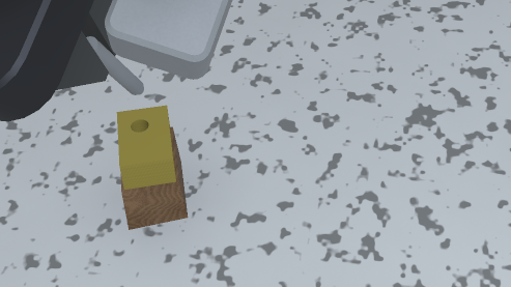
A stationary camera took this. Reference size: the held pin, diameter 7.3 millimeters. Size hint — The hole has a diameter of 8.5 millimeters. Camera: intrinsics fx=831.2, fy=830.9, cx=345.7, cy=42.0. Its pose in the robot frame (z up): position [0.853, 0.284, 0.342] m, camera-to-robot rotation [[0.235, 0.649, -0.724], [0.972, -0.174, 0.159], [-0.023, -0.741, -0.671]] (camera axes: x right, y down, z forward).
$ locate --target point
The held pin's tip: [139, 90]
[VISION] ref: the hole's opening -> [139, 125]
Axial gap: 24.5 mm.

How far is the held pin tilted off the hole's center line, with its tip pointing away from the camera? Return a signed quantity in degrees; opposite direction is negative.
24.3

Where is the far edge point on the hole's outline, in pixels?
[138, 119]

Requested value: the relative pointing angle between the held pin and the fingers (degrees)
0.0

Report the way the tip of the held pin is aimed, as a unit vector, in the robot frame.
[-0.41, 0.19, -0.89]

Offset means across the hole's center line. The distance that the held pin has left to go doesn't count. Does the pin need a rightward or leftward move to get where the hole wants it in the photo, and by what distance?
Leftward, 2.5 mm

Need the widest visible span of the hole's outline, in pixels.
18

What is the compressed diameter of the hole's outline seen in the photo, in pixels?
13

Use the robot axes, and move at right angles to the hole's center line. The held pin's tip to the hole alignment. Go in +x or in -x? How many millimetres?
1.0 mm -x

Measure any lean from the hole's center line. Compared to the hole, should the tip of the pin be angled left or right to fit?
Left.

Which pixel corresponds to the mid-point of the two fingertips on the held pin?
[107, 63]

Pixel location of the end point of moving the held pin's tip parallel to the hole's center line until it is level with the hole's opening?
[145, 126]

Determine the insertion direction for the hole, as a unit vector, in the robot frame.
[0.00, -0.07, -1.00]

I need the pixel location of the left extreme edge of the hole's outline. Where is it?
[130, 127]

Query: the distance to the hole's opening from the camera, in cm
41.5 cm

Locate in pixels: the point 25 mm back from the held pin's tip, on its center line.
[119, 72]

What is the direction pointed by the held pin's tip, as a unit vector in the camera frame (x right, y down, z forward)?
[0.11, 0.36, 0.93]

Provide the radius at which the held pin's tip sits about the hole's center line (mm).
2.8
